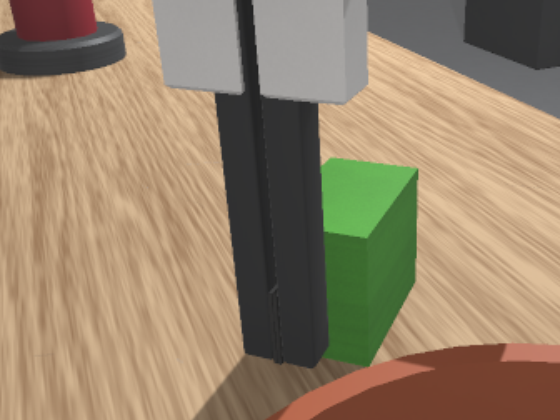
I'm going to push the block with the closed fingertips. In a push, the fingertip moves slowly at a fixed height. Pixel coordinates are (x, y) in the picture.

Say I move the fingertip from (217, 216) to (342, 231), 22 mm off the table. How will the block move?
It slides, and turns clockwise by about 30° (seen from above).
